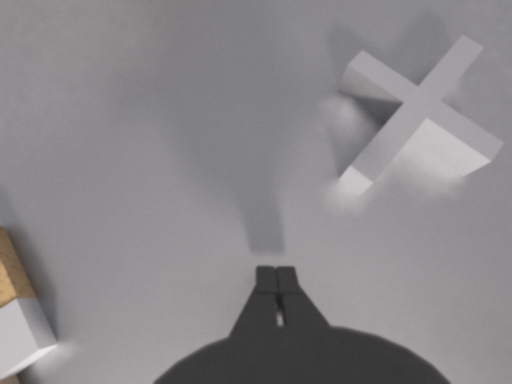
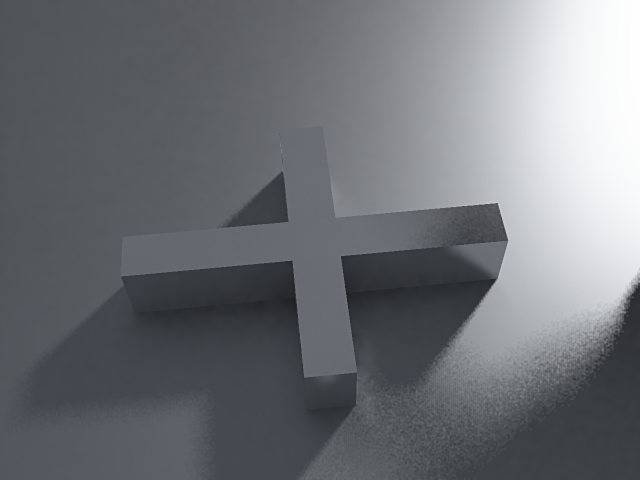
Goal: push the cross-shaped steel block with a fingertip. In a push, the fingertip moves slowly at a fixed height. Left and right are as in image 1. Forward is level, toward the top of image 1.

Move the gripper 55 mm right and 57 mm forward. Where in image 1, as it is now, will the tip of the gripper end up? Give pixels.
[375, 166]

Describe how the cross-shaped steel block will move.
It slides along with almost no turn.

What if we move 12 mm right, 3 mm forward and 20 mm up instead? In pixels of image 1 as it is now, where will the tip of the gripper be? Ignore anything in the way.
[308, 266]
